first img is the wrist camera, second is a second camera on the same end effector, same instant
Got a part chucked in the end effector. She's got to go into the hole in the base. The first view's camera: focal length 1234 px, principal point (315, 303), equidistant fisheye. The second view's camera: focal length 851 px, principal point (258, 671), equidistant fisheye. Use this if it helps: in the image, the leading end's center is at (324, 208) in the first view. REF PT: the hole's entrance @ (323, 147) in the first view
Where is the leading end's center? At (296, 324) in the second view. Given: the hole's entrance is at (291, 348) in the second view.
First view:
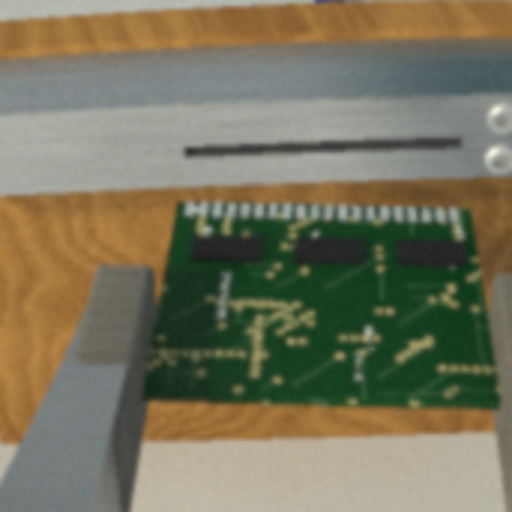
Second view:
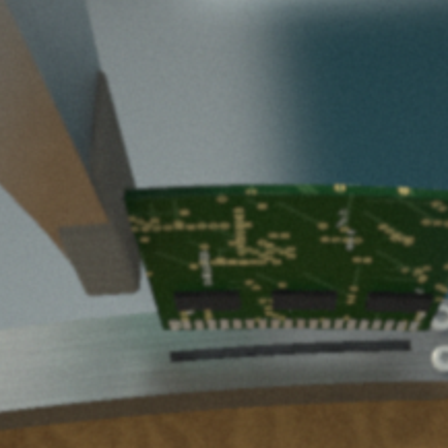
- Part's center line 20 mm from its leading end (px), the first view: (323, 291)
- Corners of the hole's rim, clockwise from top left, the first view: (183, 146), (463, 137), (462, 148), (185, 158)
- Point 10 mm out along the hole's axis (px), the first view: (323, 186)
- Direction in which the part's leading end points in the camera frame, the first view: [0.01, -0.61, 0.79]
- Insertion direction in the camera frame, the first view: [0.00, -0.68, 0.73]
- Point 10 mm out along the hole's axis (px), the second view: (294, 332)
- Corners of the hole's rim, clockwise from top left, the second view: (169, 351), (410, 339), (411, 350), (170, 362)
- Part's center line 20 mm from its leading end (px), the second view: (301, 270)
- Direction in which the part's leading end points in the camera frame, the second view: [0.01, -0.01, 1.00]
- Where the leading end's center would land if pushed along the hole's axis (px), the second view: (291, 349)
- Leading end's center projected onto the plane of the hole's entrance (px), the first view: (323, 147)
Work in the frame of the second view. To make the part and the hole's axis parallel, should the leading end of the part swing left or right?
Left
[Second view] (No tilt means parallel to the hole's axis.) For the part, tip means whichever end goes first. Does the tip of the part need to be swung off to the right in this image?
No.
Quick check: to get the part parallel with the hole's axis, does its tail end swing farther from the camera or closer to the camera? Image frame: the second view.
Closer
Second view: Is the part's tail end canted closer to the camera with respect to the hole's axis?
No
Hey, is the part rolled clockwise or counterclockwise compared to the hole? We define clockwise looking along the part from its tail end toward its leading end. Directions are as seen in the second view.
Clockwise
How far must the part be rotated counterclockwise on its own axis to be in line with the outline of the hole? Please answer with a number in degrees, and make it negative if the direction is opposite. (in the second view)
3
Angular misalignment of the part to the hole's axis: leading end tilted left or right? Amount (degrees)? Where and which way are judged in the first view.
1° right
